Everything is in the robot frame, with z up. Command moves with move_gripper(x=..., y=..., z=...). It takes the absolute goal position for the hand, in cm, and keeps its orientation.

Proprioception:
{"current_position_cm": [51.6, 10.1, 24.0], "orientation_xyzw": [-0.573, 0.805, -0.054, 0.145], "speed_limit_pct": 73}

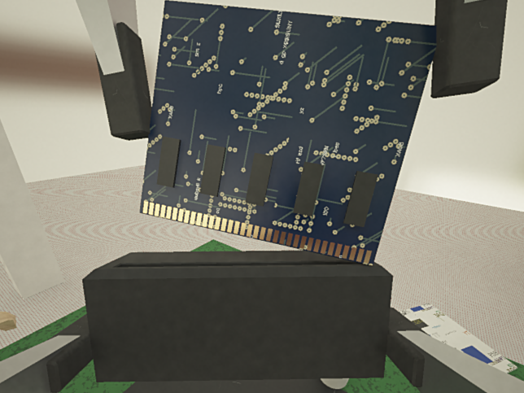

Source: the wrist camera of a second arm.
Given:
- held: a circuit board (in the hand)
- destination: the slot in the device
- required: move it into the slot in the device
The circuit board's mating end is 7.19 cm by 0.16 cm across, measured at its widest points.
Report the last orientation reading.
[-0.573, 0.805, -0.054, 0.145]
